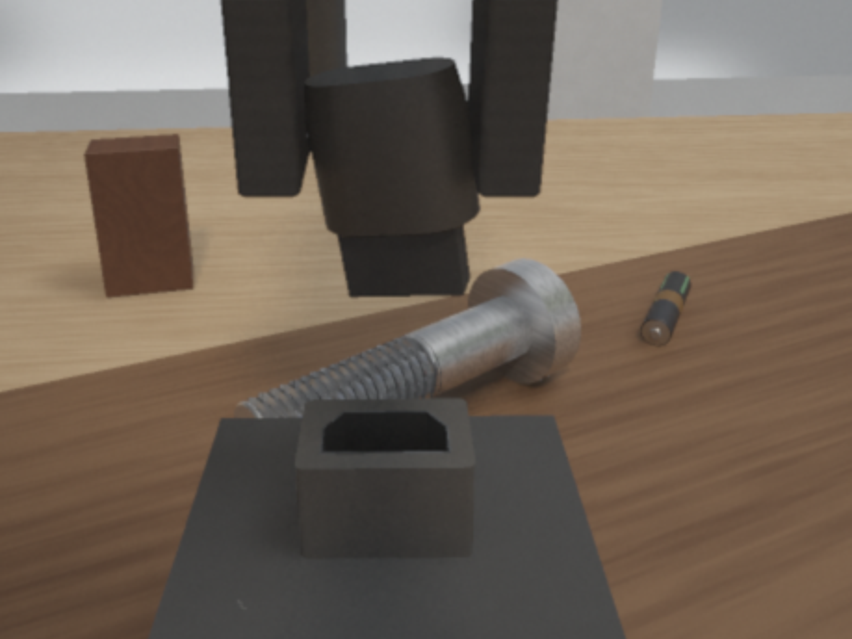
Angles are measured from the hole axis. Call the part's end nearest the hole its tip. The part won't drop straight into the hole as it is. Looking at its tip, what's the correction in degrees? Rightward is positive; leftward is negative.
-8°

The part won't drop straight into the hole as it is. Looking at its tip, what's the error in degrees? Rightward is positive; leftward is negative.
+8°

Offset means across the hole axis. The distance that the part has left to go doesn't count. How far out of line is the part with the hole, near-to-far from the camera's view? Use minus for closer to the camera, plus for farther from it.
+12 mm

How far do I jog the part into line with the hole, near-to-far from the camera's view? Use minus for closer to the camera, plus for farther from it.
-12 mm

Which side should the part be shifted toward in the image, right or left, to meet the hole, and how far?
Left, 5 mm

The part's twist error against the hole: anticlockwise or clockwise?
The twist error is clockwise.
